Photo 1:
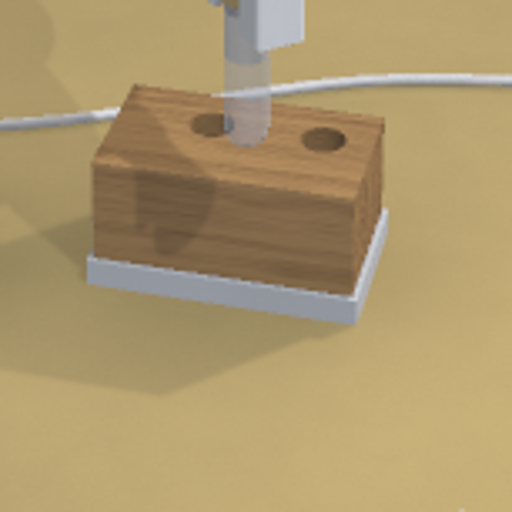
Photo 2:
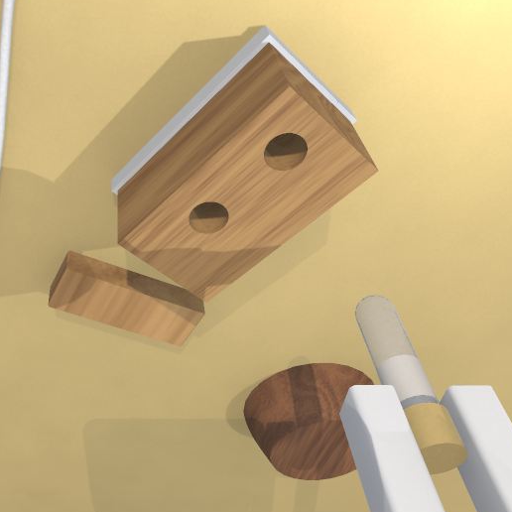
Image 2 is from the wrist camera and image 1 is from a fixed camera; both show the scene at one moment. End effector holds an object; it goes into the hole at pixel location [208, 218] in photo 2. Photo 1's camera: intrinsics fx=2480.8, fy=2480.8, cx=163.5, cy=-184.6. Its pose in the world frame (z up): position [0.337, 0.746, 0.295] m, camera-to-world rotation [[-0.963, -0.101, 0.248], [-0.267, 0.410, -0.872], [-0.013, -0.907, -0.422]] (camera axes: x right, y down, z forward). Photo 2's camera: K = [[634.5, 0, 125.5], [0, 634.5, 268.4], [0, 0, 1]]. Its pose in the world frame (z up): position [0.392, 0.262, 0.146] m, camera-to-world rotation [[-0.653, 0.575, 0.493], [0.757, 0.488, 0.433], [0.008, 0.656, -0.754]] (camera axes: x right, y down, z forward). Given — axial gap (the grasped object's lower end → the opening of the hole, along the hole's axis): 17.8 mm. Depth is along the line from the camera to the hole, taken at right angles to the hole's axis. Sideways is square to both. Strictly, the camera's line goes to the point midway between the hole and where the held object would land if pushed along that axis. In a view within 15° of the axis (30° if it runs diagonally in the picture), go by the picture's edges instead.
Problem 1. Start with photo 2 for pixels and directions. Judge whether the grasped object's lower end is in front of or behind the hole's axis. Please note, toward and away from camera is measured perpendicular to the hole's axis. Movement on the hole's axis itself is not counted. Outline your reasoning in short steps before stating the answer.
Photo 2: tip at (369, 301), hole at (208, 218)
Photo 1: tip at (246, 143), hole at (211, 124)
Let g be the gap along the axis, d the offset away from photo 2's camera, and s the offset to the right in photo 2
s ≈ 28.3 mm
In photo 2 it looks 24.4 mm out along the axis: 0.6 g + 0.79 d - 0.13 s = 24.4
In photo 1 it looks -3.6 mm out along the axis: 0.85 g - 0.39 d - 0.35 s = -3.6
Solving: g = 17.6 mm, d = 22.2 mm
Answer: Behind

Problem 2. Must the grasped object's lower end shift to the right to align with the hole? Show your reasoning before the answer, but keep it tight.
Tip at (369, 301), hole at (208, 218)
Gap along the axis ≈ 17.8 mm
Pushed straight in, it lands at (347, 249)
Its miss has a component of 123.3 px to the right
Scale that way ≈ 4.36 px/mm
Offset = 123.3 / 4.36 = 28.3 mm
Answer: No
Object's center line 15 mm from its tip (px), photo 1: (246, 73)
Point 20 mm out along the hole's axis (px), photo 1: (211, 38)
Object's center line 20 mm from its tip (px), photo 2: (400, 371)
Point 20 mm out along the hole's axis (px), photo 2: (219, 275)
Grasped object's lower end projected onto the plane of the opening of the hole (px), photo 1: (246, 224)
